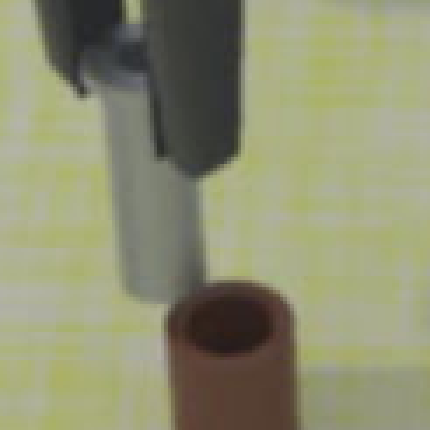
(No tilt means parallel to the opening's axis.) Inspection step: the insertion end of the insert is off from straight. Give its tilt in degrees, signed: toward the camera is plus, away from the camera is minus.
3°
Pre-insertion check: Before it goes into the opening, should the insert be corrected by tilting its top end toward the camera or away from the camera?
Its top end should be tilted 3° toward the camera.
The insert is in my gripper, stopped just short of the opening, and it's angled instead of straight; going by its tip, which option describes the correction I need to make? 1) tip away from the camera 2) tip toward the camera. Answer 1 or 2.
1
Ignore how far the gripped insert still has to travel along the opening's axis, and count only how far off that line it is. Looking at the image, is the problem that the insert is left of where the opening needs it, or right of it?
It's left of it.
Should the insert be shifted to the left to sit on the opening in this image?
No
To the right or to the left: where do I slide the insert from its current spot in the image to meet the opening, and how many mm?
To the right, 7 mm
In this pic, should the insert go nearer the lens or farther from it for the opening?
Nearer
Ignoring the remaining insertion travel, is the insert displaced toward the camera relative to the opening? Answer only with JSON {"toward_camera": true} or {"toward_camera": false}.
{"toward_camera": false}
